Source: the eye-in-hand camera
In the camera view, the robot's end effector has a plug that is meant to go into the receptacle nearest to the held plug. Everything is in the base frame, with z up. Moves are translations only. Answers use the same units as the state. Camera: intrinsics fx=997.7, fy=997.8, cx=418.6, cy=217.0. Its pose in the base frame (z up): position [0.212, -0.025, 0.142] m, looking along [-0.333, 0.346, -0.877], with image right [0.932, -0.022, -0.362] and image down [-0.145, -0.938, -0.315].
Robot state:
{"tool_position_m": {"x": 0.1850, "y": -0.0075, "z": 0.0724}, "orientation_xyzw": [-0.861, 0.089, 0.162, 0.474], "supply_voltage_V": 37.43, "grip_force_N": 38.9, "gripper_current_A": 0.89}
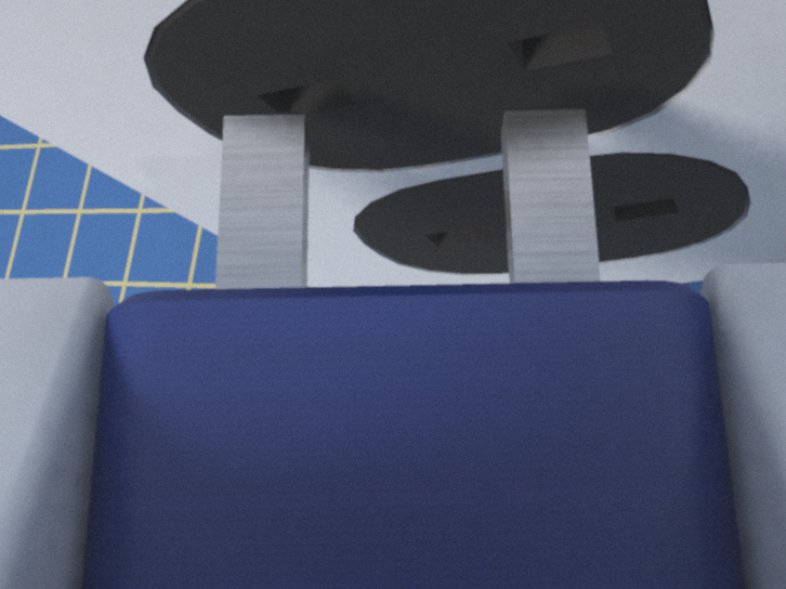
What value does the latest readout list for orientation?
[-0.861, 0.089, 0.162, 0.474]
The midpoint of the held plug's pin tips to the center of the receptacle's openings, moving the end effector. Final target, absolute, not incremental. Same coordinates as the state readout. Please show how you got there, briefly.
Now at {"x": 0.1850, "y": -0.0075, "z": 0.0724}
Move by {"x": 0.0018, "y": 0.0039, "z": -0.0008}
x: 0.1850 + 0.0018 = 0.1868
y: -0.0075 + 0.0039 = -0.0036
z: 0.0724 - 0.0008 = 0.0716
Final answer: {"x": 0.1868, "y": -0.0036, "z": 0.0716}
